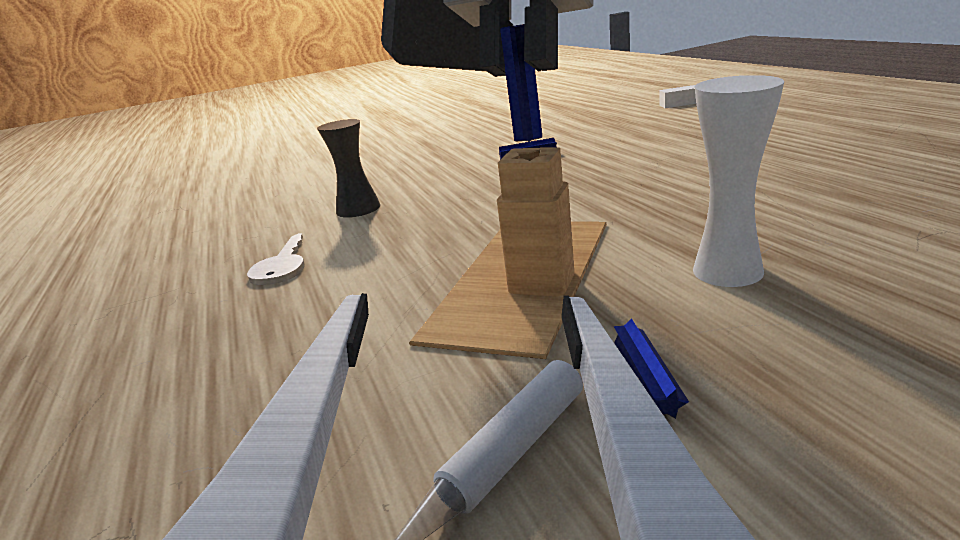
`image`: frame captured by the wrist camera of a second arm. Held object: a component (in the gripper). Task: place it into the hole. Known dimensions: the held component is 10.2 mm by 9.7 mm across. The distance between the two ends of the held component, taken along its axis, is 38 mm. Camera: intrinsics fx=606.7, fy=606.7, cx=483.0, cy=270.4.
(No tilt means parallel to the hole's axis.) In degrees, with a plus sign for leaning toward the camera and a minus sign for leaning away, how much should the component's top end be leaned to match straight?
+4°
